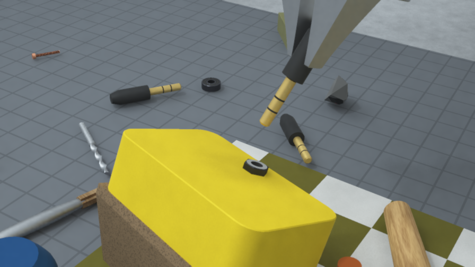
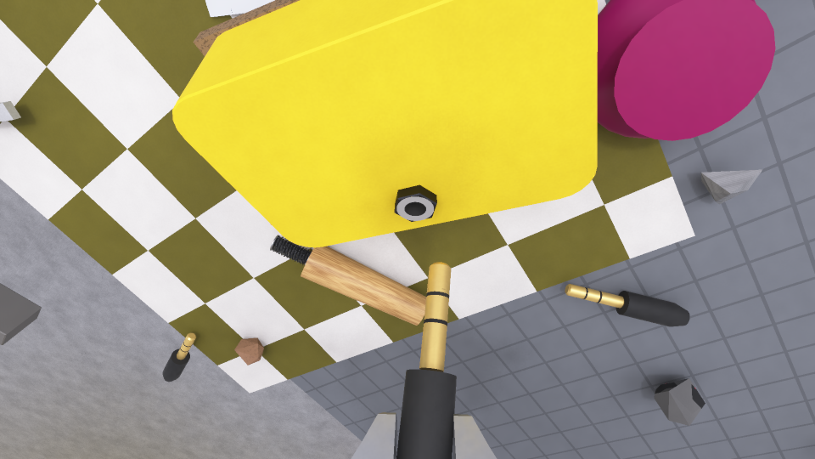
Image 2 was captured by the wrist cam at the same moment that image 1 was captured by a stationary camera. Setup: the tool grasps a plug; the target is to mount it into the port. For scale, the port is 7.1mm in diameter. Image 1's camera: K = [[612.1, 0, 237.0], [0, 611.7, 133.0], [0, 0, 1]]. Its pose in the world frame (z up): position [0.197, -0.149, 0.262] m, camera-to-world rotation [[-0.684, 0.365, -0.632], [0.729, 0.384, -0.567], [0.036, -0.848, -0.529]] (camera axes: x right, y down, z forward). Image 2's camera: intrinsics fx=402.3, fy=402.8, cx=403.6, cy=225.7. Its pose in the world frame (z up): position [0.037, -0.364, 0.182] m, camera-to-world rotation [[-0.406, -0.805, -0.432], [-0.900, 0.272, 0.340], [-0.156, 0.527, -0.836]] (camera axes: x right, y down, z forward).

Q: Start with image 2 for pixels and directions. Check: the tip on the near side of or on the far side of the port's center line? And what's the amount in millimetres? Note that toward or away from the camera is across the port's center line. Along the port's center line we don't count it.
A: Far side, 0.6 mm
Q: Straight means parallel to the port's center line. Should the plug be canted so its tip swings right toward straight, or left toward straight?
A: Left
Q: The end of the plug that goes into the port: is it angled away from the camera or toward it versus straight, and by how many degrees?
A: Toward the camera, 11°
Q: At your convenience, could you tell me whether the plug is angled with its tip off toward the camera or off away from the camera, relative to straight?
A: Toward
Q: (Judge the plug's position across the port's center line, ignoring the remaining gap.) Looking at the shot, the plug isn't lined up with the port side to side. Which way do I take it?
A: Left
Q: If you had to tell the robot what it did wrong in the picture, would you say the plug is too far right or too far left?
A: I'd say it's too far right.
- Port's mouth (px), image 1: (256, 164)
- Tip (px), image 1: (263, 124)
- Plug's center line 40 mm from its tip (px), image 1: (302, 62)
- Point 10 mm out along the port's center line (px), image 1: (262, 147)
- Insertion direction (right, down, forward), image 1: [-0.31, 0.91, 0.29]
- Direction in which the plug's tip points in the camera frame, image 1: [-0.50, 0.82, 0.27]
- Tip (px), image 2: (440, 265)
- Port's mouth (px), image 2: (415, 209)
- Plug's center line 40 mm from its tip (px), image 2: (427, 416)
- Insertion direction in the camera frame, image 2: [0.03, -0.79, 0.61]
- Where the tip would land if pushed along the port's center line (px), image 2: (438, 210)
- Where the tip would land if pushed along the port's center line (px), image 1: (251, 158)
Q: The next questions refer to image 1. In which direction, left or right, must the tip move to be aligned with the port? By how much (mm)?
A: Right, 3.7 mm
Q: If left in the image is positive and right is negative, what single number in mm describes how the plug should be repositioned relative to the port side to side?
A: -3.7 mm
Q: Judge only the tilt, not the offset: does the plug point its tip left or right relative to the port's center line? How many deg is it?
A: Left, 12°
